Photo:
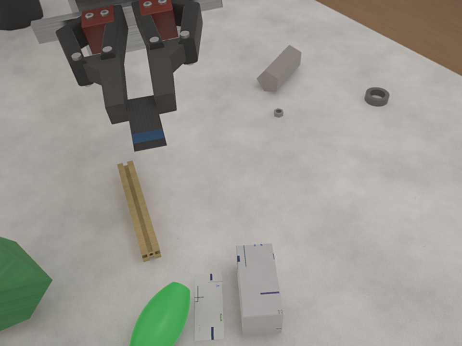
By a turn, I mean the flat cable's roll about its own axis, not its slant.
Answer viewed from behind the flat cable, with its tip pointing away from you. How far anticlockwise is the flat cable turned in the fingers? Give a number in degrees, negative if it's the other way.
5
